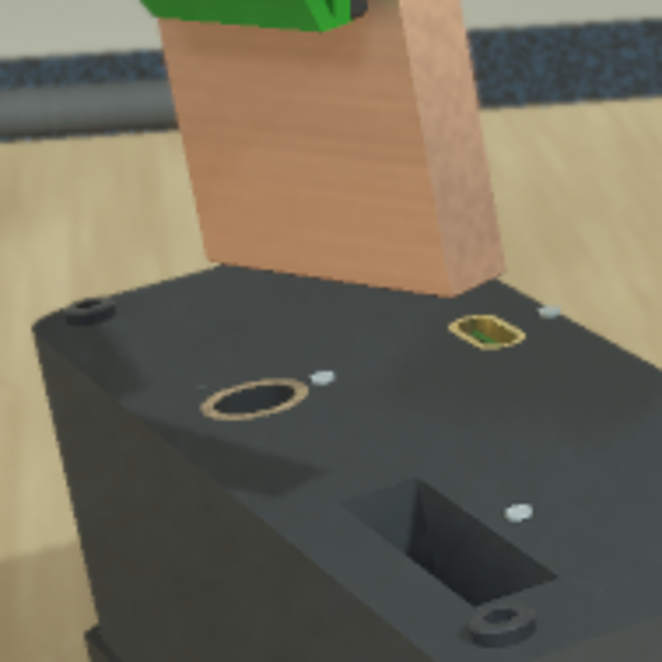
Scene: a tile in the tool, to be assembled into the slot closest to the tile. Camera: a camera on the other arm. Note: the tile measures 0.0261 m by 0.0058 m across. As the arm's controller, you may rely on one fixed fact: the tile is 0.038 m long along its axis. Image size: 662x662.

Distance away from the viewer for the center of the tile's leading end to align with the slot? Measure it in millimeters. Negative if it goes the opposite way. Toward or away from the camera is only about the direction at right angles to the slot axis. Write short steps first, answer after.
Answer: Leading end at x=353, y=268, slot at x=444, y=539
Gap along the axis ≈ 21.2 mm
Pushed straight in, it lands at x=402, y=526
Its miss has a component of 20.0 px away from the viewer
Scale that way ≈ 4.85 px/mm
Offset = 20.0 / 4.85 = 4.1 mm
Answer: -4.1
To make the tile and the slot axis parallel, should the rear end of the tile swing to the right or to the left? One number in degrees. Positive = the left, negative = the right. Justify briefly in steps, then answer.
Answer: Leading end at x=353, y=268
10 mm back along its center line: x=329, y=141
If it were straight, that would be at x=329, y=141
The difference has a component of 0.0 px to the left
At about 13.81 px/mm, that's 0.0 / 13.81 = 0.0 mm
Its rear end leans asin(0.0 / 10) = 0° that way
Answer: 0
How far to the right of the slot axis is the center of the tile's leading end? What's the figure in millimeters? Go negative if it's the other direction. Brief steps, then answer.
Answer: Leading end at x=353, y=268, slot at x=444, y=539
Gap along the axis ≈ 21.2 mm
Pushed straight in, it lands at x=402, y=526
Its miss has a component of 39.0 px to the left
Scale that way ≈ 13.27 px/mm
Offset = 39.0 / 13.27 = 2.9 mm
Answer: -2.9
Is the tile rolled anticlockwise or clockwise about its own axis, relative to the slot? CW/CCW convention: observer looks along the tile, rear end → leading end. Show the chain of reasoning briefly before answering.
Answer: Across its leading end, its midline runs from x=325, y=280 to x=381, y=256
Matched to the slot, that would run from x=317, y=278 to x=389, y=258
So it's rolled about 23° anticlockwise
Answer: anticlockwise
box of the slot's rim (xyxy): [336, 477, 560, 607]
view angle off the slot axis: 68 degrees
